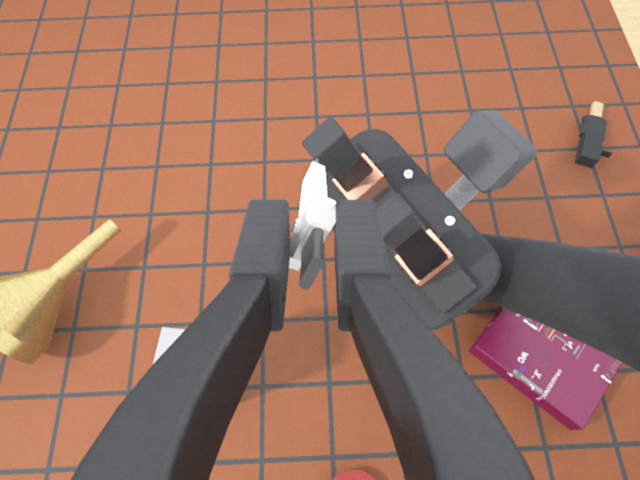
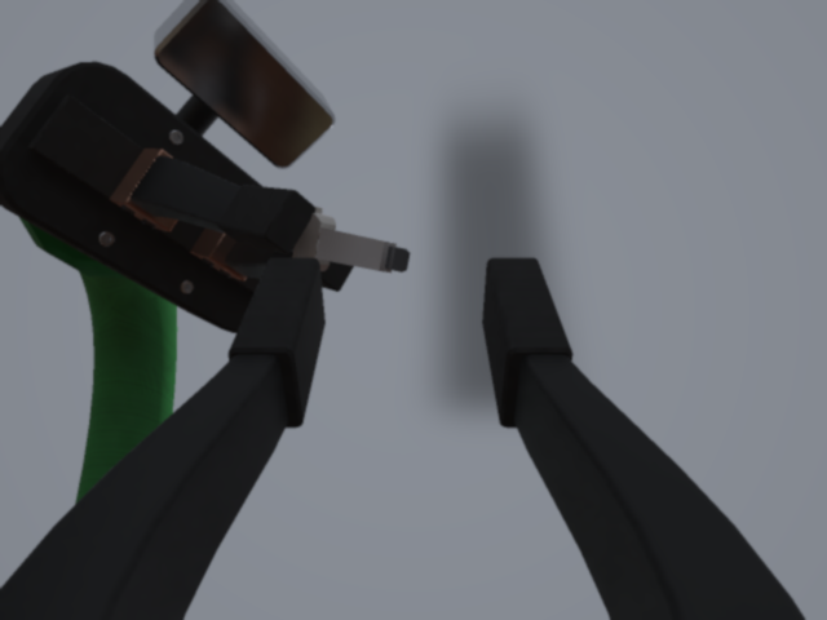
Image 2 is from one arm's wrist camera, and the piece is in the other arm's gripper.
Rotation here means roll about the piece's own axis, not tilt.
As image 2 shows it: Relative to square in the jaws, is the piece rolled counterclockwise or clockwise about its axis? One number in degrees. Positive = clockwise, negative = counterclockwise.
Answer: -24
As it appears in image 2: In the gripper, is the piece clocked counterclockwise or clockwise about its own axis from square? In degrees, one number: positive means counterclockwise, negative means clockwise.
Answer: 24
